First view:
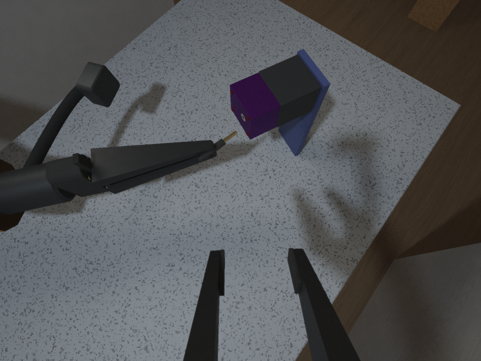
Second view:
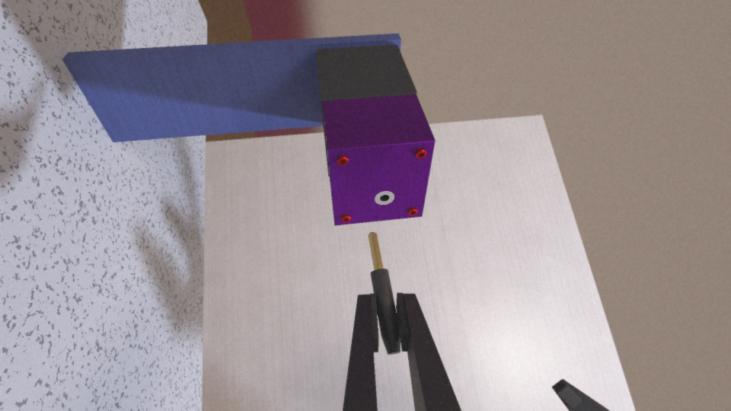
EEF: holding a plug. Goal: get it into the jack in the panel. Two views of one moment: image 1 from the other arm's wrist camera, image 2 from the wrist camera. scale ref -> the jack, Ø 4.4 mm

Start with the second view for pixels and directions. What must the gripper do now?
Swing the plug's back end 13° towards the camera, pivoting on its leading end. Shift the plug 9 mm right and 7 mm towards the camera. Then push it straight in.

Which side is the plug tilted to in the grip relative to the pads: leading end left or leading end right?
left

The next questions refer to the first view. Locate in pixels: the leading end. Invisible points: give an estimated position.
[236, 131]

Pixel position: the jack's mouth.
[243, 117]

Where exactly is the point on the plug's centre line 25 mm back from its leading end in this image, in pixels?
[218, 145]

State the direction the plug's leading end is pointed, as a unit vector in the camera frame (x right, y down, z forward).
[0.76, -0.60, 0.25]

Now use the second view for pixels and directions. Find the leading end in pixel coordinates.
[372, 233]

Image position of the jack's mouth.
[384, 198]

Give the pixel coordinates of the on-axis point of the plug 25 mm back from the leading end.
[382, 288]

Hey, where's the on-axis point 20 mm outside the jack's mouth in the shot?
[392, 232]

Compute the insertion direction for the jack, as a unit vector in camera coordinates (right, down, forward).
[-0.13, -0.73, 0.67]

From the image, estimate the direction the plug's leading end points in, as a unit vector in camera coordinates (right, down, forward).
[-0.16, -0.86, 0.48]

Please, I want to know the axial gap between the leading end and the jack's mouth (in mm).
13

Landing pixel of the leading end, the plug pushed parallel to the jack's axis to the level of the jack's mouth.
[368, 211]

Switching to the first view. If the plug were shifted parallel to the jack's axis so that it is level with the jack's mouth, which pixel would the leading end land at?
[246, 127]
